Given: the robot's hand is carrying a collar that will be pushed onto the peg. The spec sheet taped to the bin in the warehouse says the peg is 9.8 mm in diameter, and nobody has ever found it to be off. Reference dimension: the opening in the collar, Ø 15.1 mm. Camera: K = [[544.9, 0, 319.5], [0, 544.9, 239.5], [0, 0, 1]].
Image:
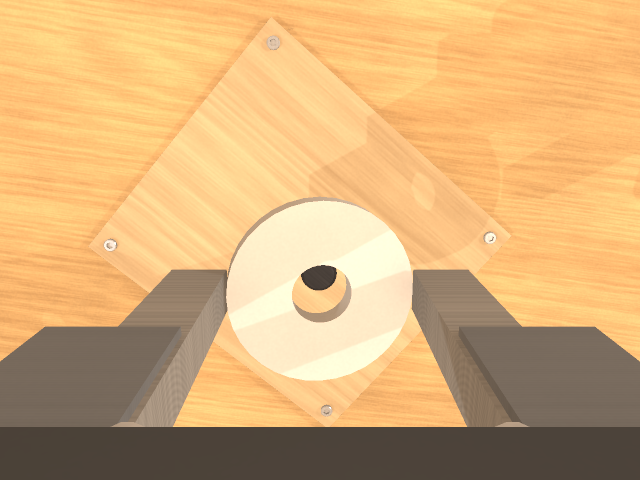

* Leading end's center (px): [317, 285]
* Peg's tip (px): [318, 274]
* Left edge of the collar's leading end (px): [227, 298]
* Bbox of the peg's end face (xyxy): [303, 259, 334, 288]
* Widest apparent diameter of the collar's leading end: 180 px
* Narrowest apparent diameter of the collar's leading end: 169 px
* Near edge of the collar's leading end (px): [309, 197]
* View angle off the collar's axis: 20°
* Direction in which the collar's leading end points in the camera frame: [-0.15, -0.23, 0.96]
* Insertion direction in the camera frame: [-0.03, -0.23, 0.97]
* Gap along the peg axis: 6.0 mm
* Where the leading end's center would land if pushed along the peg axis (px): [317, 279]

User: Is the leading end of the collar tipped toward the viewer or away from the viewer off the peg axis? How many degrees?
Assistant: Toward, 1°

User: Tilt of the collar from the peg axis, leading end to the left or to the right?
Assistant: Left

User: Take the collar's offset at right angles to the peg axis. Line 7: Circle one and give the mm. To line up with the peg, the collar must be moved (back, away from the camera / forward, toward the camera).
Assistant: Forward, toward the camera, 1.3 mm
